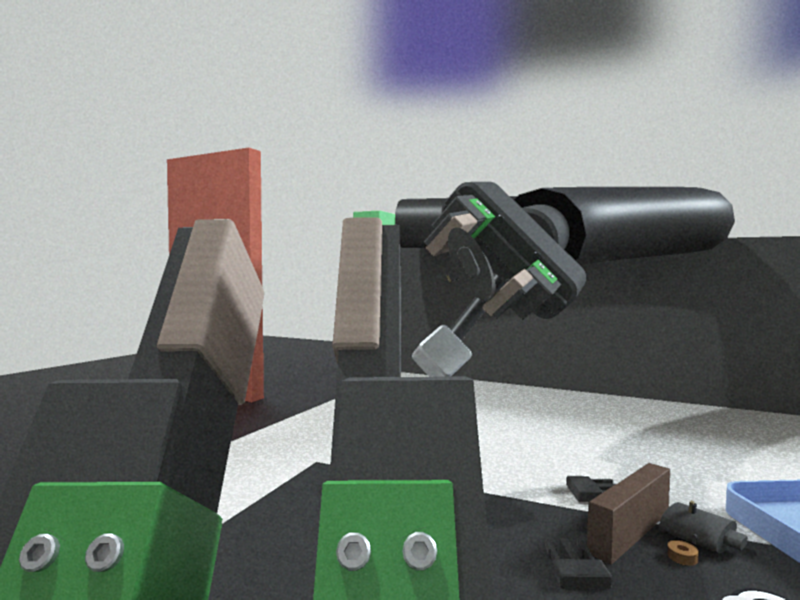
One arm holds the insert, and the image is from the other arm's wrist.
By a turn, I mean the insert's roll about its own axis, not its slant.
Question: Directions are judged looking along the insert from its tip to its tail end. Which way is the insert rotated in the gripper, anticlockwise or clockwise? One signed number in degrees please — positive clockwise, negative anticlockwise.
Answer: 19
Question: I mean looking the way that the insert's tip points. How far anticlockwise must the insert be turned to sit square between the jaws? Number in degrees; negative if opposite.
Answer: -19
